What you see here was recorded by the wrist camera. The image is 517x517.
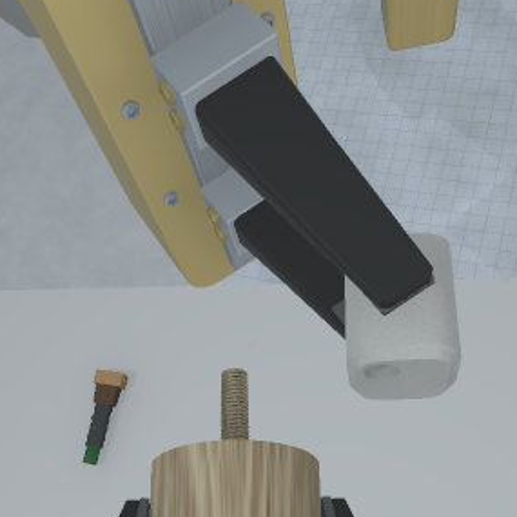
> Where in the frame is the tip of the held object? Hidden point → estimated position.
(234,373)
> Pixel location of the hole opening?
(381,372)
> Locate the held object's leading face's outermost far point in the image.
(235,379)
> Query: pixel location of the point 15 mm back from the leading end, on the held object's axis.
(234,438)
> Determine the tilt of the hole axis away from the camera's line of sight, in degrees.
65
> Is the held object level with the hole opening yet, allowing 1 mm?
Yes
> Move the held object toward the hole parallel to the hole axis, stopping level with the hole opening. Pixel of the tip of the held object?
(234,372)
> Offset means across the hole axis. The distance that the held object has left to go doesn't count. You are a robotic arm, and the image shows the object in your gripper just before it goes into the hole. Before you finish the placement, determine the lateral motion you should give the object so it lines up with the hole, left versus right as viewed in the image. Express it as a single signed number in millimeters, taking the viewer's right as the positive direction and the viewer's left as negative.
+31.2 mm
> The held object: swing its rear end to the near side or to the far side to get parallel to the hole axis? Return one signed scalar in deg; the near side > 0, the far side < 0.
0
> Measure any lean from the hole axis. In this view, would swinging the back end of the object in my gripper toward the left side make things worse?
No
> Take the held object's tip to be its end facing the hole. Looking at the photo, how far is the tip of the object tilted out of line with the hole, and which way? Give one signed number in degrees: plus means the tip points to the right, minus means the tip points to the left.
-3°
